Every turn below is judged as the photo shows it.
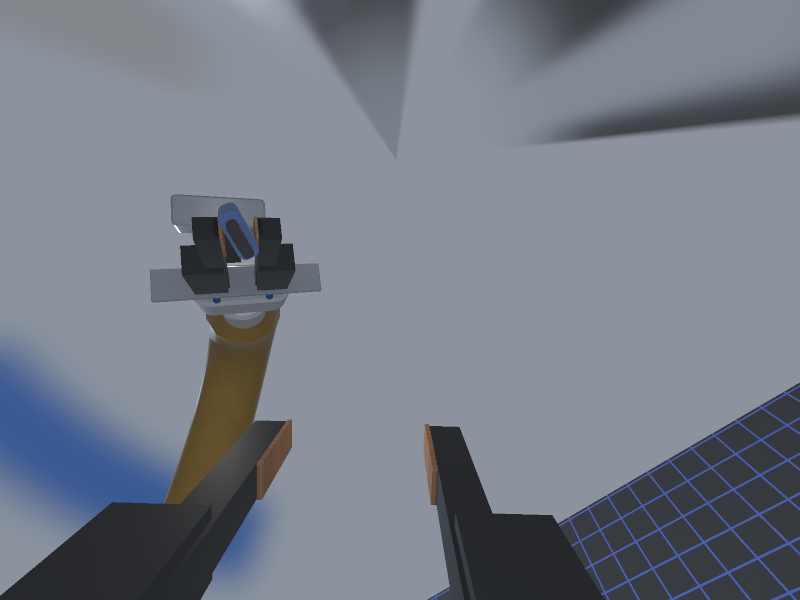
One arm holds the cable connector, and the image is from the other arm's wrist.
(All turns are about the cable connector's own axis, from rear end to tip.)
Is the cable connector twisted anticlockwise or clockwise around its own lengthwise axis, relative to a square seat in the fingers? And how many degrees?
anticlockwise, 25°
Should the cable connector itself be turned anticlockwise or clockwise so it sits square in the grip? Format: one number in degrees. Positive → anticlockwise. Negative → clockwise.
-25
